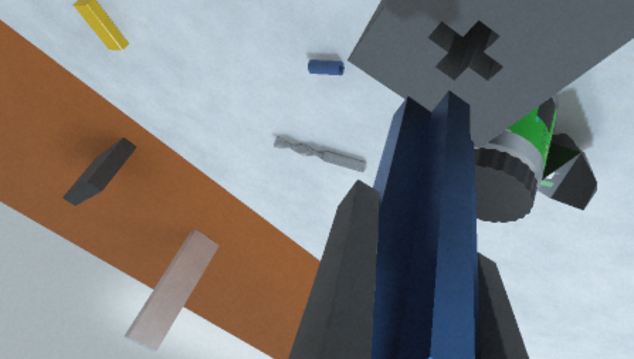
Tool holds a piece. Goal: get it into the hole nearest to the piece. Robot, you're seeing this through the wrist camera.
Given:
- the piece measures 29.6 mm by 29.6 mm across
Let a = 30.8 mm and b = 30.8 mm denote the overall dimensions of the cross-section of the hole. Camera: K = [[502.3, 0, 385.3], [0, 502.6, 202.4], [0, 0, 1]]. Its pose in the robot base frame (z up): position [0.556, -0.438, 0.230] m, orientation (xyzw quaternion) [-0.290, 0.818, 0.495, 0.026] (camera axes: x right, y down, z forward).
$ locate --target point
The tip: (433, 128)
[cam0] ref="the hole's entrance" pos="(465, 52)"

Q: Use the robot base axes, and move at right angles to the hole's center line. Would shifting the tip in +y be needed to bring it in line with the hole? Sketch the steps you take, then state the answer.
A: Move right ≈ 0.8 mm, along [-0.95, -0.32, 0.00]
Move away from the camera ≈ -2.8 mm, along [-0.32, 0.95, 0.00]
y: 0.8 × -0.32 + -2.8 × 0.95 = -2.9 mm
=> No

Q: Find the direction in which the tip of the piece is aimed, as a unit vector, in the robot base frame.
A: [-0.03, 0.43, -0.90]

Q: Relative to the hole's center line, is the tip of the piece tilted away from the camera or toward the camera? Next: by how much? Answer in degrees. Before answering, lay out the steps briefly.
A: If it were straight, the piece would be seen about 50° from end-on
It's seen about 26° from end-on
Its tail end leans 50 - 26 = 24° toward the camera, so its tip points away from the camera
=> 24° away

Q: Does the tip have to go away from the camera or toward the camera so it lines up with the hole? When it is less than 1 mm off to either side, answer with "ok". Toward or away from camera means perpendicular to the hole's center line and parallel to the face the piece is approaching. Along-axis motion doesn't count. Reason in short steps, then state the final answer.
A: Tip at (433, 128), hole at (465, 52)
Gap along the axis ≈ 40.1 mm
Pushed straight in, it lands at (461, 56)
Its miss has a component of 5.6 px away from the camera
Scale that way ≈ 1.98 px/mm
Offset = 5.6 / 1.98 = 2.8 mm
=> Toward

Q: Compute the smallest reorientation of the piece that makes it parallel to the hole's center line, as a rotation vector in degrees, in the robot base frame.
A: [-26, -2, 0]

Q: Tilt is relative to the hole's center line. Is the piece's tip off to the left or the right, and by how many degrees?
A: The left, 6°

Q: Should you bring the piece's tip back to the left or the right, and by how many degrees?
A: The right, 6°

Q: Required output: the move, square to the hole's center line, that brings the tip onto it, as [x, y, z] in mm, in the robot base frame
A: [0.2, -2.9, 0.0]
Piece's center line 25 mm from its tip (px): (429, 162)
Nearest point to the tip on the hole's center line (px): (437, 124)
